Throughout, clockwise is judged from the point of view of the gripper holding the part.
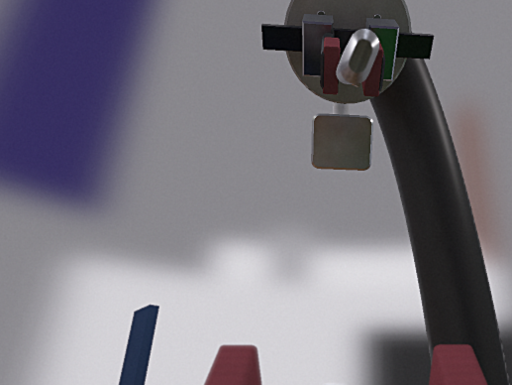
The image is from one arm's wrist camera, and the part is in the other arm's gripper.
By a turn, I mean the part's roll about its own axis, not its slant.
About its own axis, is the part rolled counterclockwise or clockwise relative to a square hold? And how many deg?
21 deg counterclockwise
